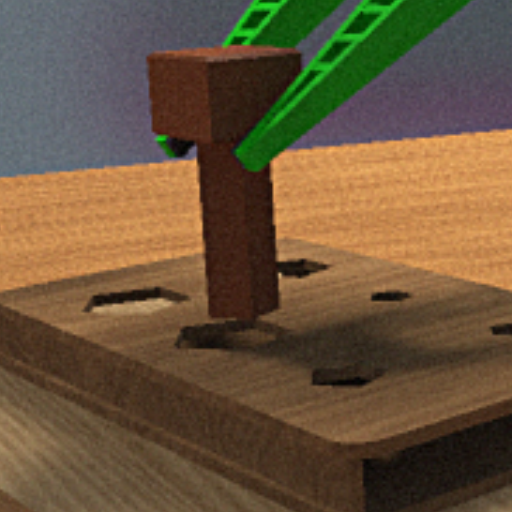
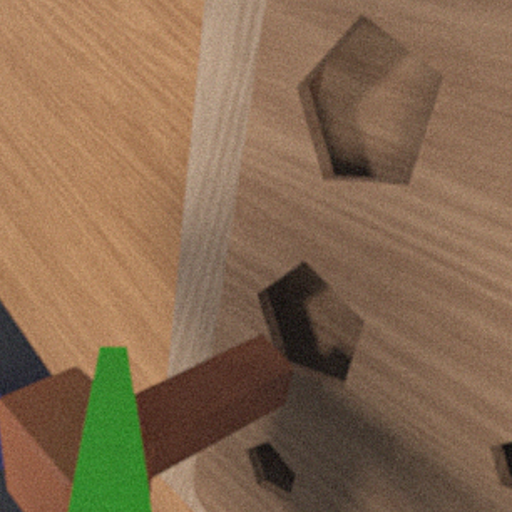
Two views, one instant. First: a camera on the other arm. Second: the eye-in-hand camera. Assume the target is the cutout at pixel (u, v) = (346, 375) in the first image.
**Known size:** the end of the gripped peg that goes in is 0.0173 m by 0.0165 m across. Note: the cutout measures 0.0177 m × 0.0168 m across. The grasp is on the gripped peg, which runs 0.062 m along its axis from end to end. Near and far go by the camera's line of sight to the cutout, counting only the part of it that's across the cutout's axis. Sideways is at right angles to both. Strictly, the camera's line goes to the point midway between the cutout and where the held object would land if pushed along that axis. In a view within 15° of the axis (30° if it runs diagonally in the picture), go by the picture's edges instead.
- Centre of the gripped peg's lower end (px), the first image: (241, 311)
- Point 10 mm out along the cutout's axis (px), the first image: (344, 331)
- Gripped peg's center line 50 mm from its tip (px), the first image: (227, 102)
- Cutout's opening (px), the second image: (270, 471)
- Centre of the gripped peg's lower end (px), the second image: (265, 369)
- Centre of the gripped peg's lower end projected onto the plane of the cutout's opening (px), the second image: (290, 356)
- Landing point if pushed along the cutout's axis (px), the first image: (244, 344)
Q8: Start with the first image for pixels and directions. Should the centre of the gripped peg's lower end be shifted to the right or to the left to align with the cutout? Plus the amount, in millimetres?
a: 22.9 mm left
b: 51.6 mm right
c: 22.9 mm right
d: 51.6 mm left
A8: c
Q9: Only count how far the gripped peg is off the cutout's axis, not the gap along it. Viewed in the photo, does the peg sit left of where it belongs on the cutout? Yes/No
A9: Yes
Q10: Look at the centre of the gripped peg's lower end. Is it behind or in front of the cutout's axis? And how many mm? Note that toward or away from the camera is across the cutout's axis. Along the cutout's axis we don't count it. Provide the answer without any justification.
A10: Behind, 30.7 mm
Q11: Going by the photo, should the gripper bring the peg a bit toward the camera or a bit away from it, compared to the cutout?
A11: A bit toward the camera, 30.7 mm.
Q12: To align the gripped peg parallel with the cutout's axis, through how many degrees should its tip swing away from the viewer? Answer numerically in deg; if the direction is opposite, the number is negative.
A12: 0
